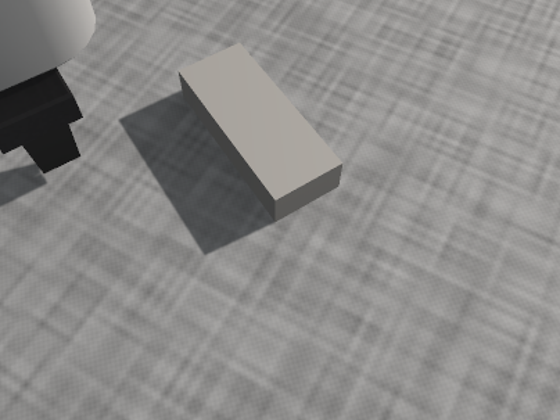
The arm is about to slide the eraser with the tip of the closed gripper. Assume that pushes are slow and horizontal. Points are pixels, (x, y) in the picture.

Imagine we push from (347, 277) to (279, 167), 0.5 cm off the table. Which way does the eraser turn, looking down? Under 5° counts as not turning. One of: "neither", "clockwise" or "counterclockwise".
neither
